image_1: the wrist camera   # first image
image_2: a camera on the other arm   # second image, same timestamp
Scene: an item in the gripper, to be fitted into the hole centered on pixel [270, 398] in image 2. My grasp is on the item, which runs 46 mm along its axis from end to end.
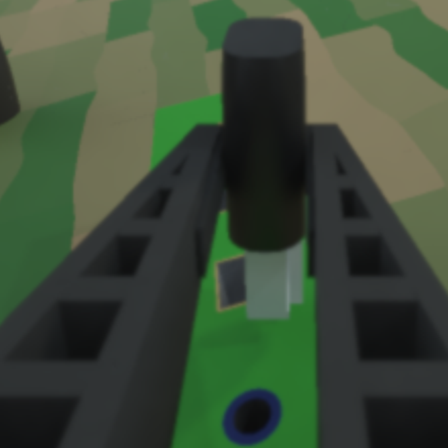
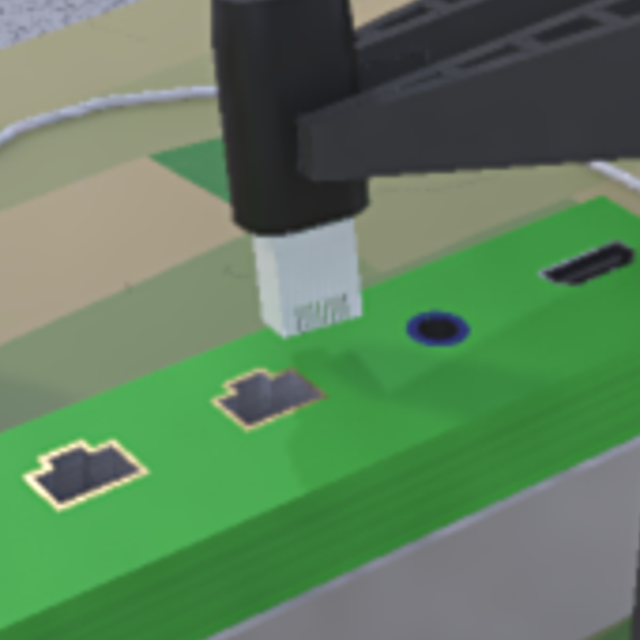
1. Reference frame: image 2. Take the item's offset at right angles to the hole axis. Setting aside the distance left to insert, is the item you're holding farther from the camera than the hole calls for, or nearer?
Farther
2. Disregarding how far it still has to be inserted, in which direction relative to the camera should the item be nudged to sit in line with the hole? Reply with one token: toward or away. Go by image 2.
toward
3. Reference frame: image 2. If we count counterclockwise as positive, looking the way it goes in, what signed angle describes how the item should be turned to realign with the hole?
10°
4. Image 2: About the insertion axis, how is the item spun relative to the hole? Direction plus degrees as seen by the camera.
CW 10°
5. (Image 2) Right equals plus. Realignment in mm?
-6 mm
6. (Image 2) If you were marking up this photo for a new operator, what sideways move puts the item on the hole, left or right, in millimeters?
Left, 6 mm
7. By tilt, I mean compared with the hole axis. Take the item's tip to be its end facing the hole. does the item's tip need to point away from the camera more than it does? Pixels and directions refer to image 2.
yes
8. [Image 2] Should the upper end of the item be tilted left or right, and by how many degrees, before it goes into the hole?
Right, 6 degrees
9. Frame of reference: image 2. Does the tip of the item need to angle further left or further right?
Further left
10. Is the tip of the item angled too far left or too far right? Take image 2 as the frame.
Too far right
